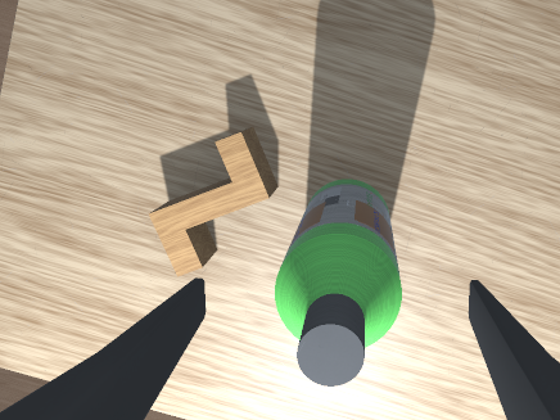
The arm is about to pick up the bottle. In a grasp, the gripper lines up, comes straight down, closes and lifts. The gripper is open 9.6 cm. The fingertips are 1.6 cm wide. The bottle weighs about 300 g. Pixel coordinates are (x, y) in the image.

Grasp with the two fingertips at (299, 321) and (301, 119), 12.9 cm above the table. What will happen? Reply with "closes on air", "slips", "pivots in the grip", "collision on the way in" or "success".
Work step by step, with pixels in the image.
Way in: a finger hits the bottle at (305, 361).
Answer: collision on the way in
